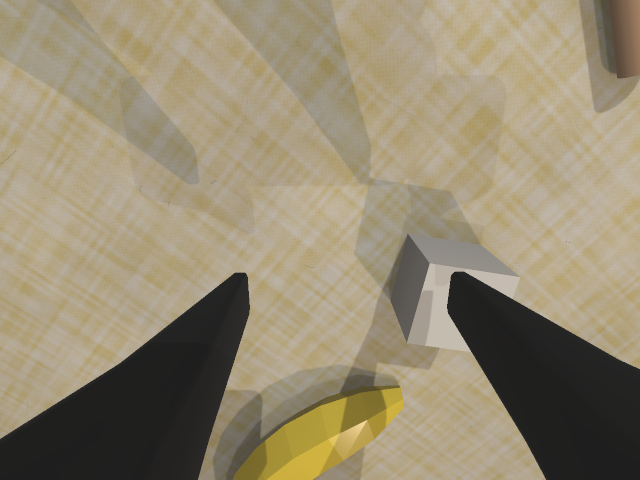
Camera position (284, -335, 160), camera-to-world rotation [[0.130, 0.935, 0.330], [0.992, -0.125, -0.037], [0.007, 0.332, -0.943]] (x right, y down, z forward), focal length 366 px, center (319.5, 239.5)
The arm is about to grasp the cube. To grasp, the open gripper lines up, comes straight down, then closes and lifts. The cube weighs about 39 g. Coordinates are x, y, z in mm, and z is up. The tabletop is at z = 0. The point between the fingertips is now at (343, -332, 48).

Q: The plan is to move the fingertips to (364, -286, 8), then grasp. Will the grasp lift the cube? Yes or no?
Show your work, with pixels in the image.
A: Open fingertips: (372, 281) and (521, 280)
Their height above the table: 8 mm
Way in: clear.
The fingers overlap it by 27 mm from their tips.
Width at the pads: 36 mm
Once gripped, the pads press on it about 5° from head-on.
Weight: about 39 g
Center of mass: (446, 290), 1 mm horizontally from the middle of where it's gripped
The pads can hold that.
Answer: Yes
